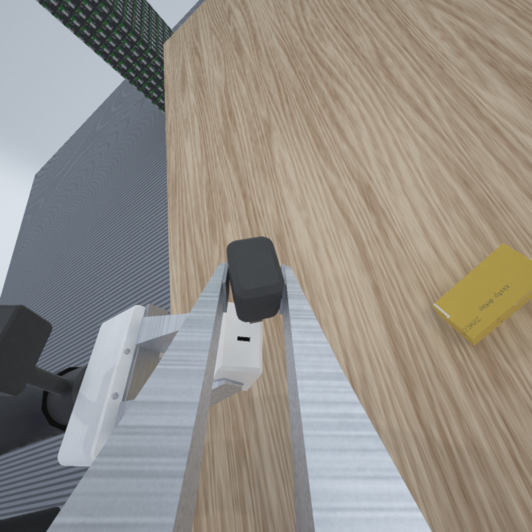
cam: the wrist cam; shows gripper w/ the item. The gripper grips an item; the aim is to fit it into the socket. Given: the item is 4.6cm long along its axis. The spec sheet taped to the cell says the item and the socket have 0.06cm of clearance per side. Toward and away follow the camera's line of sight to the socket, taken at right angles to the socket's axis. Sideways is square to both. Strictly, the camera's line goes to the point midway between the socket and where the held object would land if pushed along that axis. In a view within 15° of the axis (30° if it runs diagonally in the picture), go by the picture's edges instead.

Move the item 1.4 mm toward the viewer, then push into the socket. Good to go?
No. That move goes the wrong way. Swing the item's rear end 9° to the right and 8° away from the viewer, pivoting on its tip. Roll it 14° clockwise, as seen from its rear end. Shift the item 1.4 mm away from the viewer. Then slide it straight in.

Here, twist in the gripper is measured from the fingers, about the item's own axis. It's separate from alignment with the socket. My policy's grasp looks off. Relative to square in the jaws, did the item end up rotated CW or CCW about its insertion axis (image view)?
CCW

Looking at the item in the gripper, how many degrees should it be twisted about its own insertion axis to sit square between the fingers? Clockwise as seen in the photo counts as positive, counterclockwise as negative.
14°
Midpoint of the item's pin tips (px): (253, 309)
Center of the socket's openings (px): (244, 328)
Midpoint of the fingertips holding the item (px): (254, 278)
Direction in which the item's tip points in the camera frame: [-0.06, 0.51, 0.86]
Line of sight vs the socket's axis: 25°
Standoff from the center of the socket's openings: 27.3 mm
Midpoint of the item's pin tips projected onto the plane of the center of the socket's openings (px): (243, 330)
